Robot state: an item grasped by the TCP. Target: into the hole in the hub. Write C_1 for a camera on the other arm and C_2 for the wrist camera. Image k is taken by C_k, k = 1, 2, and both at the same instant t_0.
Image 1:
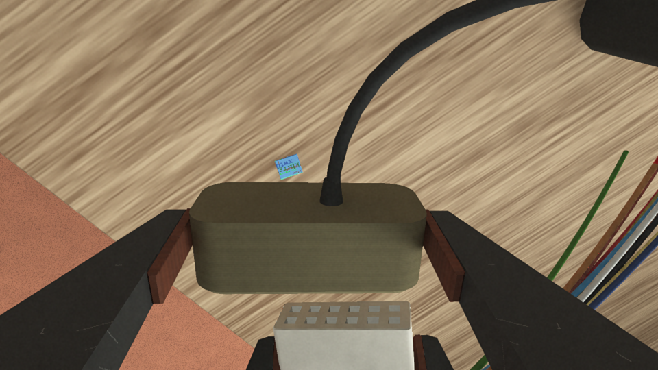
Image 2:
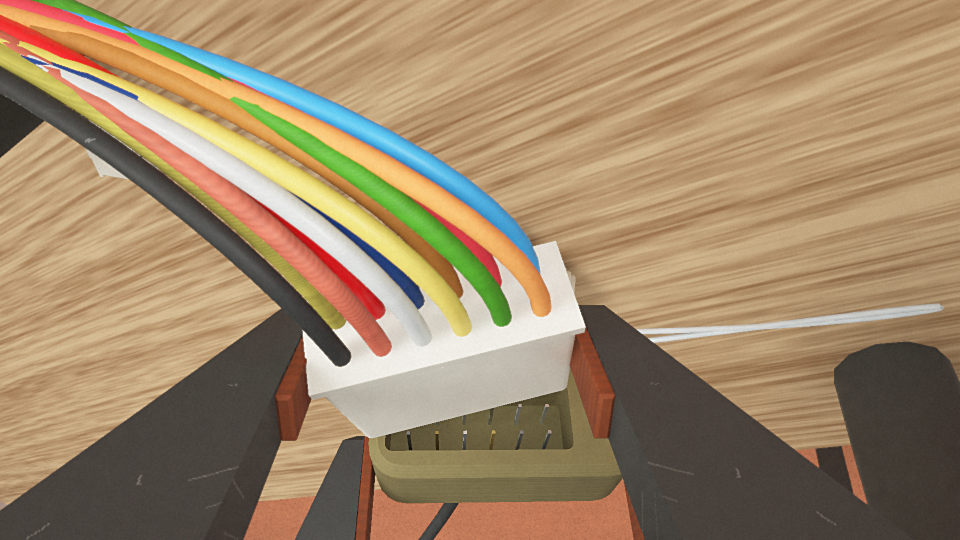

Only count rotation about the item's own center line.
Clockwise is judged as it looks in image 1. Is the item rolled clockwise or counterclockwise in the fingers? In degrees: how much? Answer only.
Clockwise, 12°
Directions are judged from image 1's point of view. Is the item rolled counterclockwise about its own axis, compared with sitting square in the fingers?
No
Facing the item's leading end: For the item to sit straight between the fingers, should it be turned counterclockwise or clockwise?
Counterclockwise
